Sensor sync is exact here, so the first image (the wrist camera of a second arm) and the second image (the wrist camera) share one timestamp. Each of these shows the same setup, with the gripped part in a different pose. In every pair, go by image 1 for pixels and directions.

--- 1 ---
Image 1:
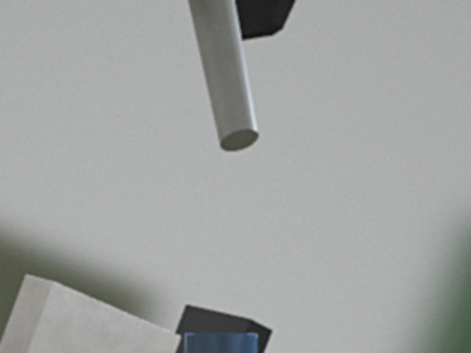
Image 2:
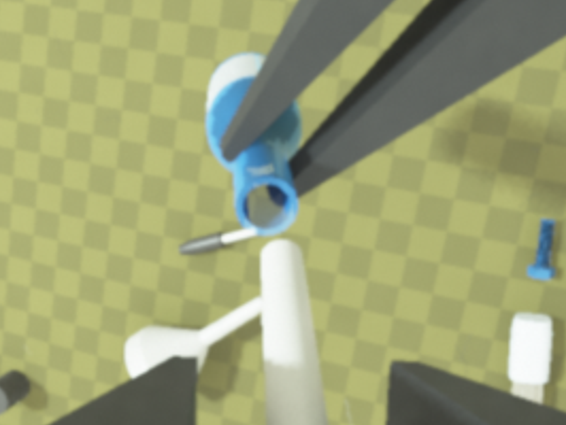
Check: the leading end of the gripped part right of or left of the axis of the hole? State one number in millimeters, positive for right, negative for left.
3

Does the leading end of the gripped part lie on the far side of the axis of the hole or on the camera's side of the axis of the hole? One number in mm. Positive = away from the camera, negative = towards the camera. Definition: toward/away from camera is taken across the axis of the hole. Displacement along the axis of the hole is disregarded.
-3

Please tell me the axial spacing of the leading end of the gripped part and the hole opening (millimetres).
31

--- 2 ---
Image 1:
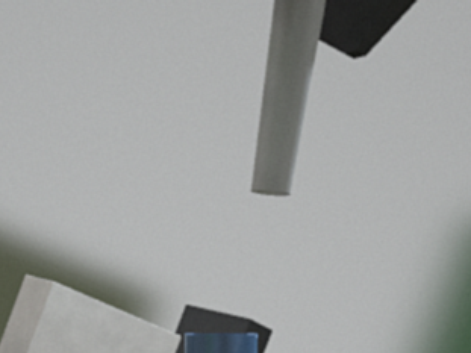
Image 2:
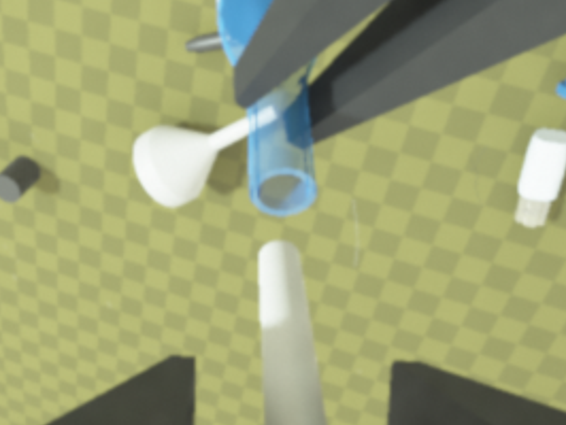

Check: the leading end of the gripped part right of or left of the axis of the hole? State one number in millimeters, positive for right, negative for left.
8

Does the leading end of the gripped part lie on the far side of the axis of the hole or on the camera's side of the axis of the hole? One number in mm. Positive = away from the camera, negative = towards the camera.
-3

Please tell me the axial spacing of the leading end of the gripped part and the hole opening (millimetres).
22

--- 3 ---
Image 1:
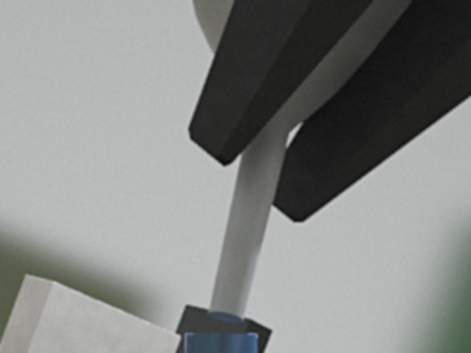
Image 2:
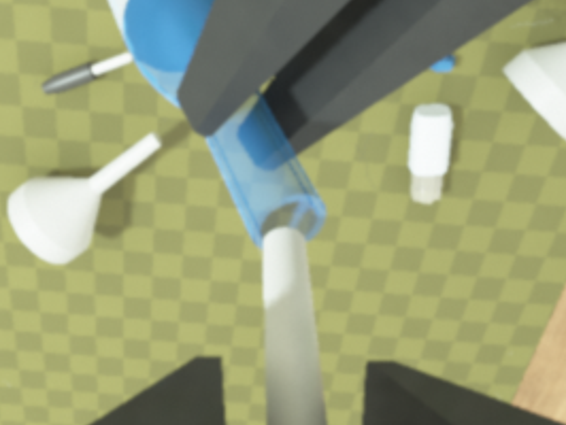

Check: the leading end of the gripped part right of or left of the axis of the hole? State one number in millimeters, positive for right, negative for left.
1

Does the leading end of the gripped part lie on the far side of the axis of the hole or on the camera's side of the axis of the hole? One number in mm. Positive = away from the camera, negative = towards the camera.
2

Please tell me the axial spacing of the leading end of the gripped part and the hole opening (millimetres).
3
